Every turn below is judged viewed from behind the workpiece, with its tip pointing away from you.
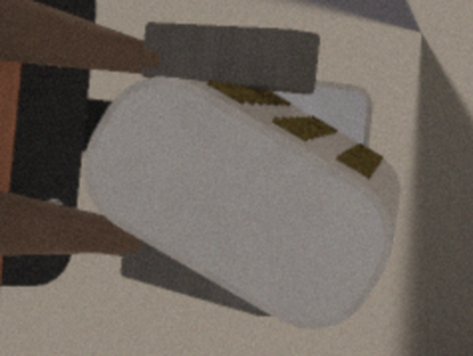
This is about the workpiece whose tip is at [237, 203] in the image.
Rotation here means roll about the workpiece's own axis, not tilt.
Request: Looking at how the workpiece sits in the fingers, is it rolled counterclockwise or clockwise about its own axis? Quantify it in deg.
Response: 24° counterclockwise
